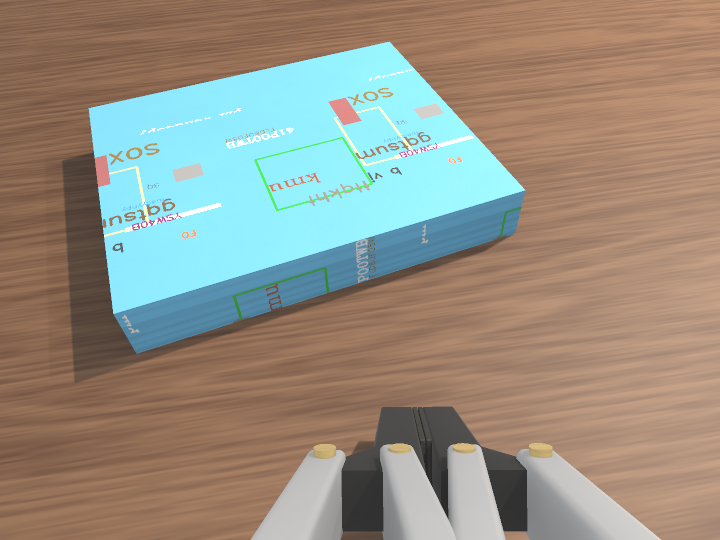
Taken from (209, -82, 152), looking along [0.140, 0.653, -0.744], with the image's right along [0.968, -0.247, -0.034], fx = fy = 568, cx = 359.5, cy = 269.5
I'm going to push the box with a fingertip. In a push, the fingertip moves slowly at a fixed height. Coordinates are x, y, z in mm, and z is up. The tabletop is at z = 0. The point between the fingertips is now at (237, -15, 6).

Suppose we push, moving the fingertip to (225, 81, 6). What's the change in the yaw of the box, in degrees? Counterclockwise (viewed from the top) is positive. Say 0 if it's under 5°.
0
